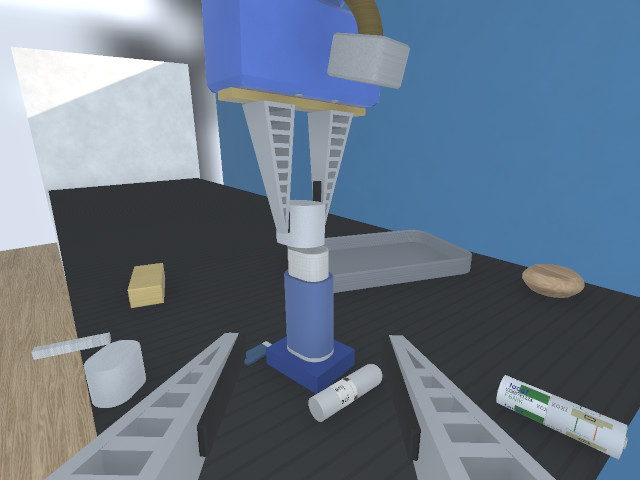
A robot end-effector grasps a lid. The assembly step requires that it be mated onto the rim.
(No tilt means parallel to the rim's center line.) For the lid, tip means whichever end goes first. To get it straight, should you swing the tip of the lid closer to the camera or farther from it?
farther
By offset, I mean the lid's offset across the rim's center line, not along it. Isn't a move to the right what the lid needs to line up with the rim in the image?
Yes
